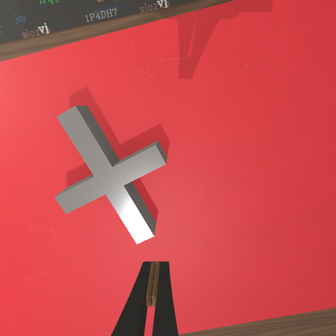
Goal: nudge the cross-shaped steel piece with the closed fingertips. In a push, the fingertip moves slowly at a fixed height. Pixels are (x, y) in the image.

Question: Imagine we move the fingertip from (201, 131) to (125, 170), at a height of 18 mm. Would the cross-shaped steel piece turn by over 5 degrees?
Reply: No
